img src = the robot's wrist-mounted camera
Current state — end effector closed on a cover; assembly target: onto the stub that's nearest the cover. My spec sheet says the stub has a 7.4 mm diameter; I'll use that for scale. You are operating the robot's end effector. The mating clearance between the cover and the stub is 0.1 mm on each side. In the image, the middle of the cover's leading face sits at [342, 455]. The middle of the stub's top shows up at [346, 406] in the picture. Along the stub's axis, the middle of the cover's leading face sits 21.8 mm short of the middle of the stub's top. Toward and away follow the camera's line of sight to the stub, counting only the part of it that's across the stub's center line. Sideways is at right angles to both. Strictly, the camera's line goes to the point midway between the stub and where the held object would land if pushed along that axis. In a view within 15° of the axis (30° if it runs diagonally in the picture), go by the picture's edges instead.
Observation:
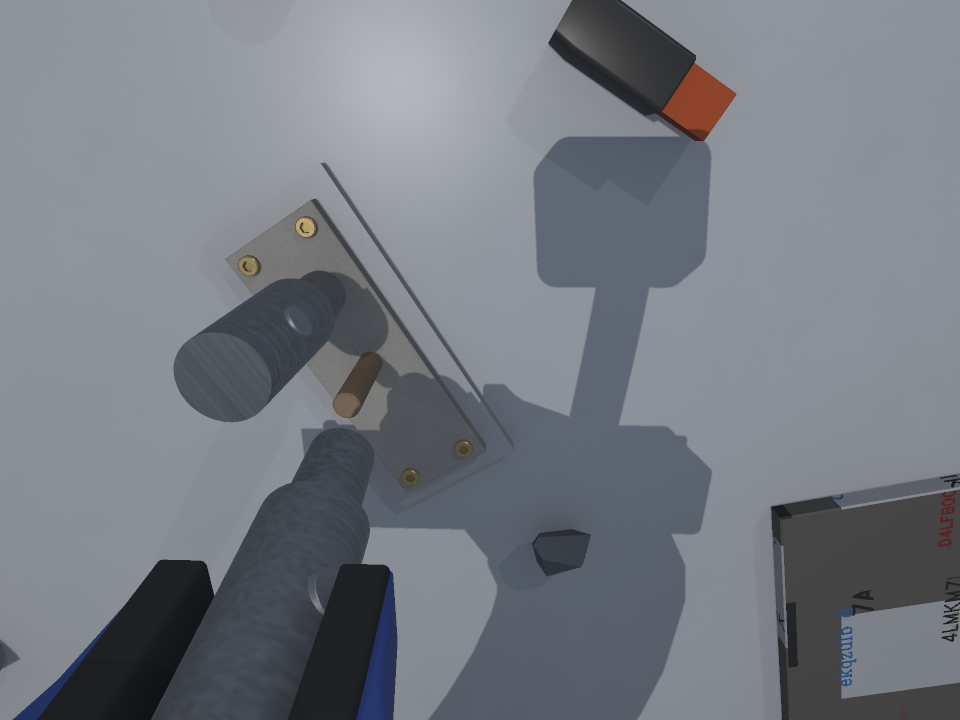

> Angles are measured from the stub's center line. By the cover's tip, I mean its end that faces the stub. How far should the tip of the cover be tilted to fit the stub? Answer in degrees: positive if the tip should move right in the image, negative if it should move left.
+2.7°

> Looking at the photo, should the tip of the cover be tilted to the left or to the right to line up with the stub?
To the right.

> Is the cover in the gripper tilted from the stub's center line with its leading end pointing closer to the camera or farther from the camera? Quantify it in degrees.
Closer, 0.6°
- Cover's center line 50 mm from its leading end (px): [266, 647]
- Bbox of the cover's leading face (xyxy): [309, 427, 374, 482]
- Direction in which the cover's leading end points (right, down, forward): [-0.02, -0.39, 0.92]
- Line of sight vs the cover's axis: 34.9°
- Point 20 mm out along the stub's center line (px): [324, 444]
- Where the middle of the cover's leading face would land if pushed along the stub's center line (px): [363, 412]
